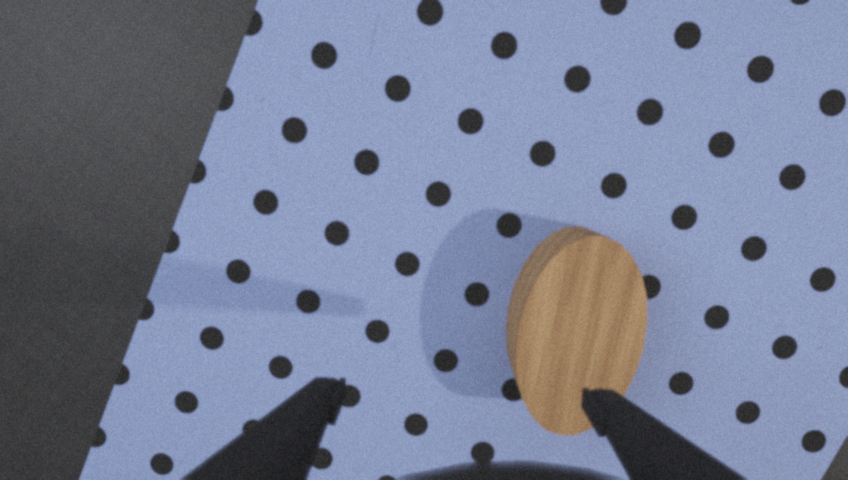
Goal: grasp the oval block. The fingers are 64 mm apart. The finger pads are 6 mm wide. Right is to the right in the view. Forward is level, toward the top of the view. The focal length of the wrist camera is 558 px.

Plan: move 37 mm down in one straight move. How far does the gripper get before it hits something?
About 33 mm
